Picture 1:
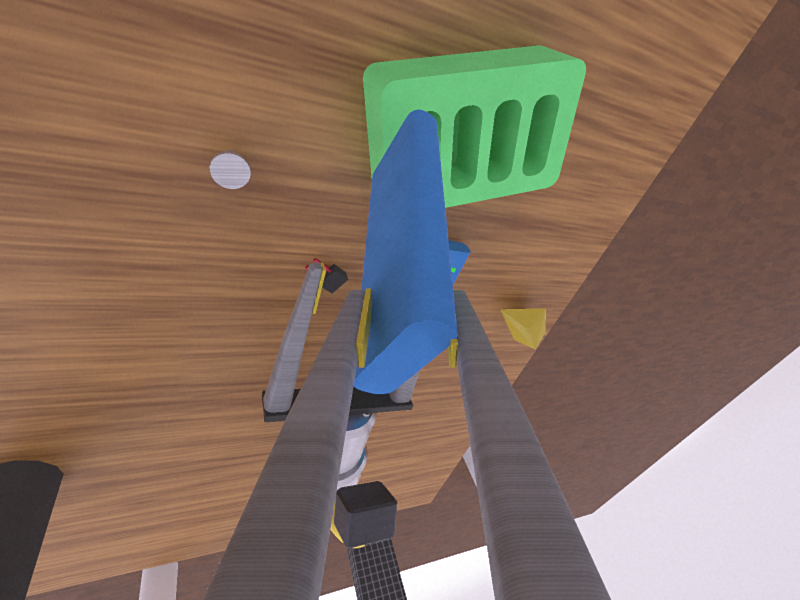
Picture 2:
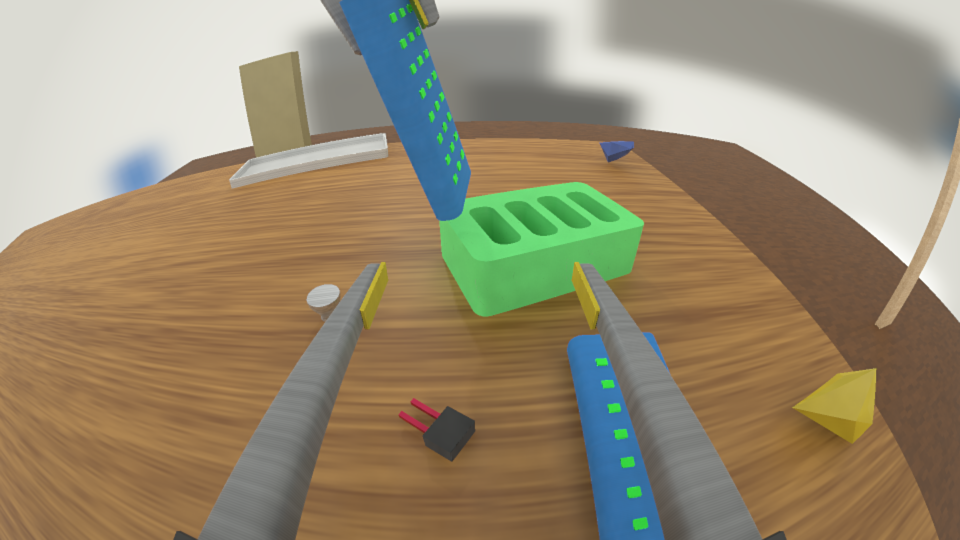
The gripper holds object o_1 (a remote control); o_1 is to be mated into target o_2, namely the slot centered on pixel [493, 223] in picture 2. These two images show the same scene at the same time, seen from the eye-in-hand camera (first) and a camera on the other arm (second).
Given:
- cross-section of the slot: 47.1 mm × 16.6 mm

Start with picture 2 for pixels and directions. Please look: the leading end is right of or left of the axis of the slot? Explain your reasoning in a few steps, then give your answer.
Leading end at (454, 192), slot at (493, 223)
Gap along the axis ≈ 17.8 mm
Pushed straight in, it lands at (455, 220)
Its miss has a component of 37.7 px left
Scale that way ≈ 1.73 px/mm
Offset = 37.7 / 1.73 = 21.8 mm
Answer: Left
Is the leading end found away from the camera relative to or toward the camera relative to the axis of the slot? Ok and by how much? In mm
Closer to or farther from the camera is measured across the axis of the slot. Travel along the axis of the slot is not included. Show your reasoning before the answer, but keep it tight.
Picture 2: leading end at (454, 192), slot at (493, 223)
Picture 1: leading end at (402, 153), slot at (426, 156)
Let g be the gap along the axis, d the offset away from picture 2's camera, and s the offset to the right in picture 2
s ≈ -21.8 mm
In picture 2 it looks 17.1 mm out along the axis: 0.88 g + 0.47 d + 0.03 s = 17.1
In picture 1 it looks -7.1 mm across the axis (right is positive): 0.87 d + 0.5 s = -7.1
Solving: g = 17.8 mm, d = 4.4 mm
Answer: Away, 4.4 mm
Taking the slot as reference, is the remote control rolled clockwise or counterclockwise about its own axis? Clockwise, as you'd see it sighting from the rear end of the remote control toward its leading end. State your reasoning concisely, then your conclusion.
Across its leading end, its midline runs from (441, 194) to (467, 191)
Matched to the slot, that would run from (442, 198) to (466, 187)
So it's rolled about 30° clockwise
Answer: Clockwise
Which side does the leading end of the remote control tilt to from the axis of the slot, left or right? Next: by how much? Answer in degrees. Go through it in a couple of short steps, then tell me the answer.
Leading end at (454, 192)
50 mm back along its center line: (423, 115)
If it were straight, that would be at (450, 104)
The difference has a component of 25.4 px left
At about 2.02 px/mm, that's 25.4 / 2.02 = 12.6 mm
Its rear end leans asin(12.6 / 50) = 15° that way, so its leading end points right
Answer: Right, 15°
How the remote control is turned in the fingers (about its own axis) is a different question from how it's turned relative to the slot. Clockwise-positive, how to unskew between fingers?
-30°
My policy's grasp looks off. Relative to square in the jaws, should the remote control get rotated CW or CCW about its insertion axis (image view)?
CCW
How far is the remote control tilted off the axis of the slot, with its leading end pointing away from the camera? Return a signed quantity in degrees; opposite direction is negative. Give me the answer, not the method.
+14
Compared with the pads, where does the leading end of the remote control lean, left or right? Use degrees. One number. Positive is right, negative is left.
0
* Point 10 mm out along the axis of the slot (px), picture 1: (432, 164)
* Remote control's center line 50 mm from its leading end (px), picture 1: (402, 219)
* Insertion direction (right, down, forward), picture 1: [-0.32, -0.64, 0.70]
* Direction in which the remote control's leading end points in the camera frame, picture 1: [0.00, -0.77, 0.64]
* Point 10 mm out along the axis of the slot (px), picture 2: (493, 208)
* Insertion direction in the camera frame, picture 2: [0.01, 0.81, 0.59]
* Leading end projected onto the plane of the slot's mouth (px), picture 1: (392, 139)
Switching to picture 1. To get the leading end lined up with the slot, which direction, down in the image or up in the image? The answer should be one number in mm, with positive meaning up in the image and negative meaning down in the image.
-11.4
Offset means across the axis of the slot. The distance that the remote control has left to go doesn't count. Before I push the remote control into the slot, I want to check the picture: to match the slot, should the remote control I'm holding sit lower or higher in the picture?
lower
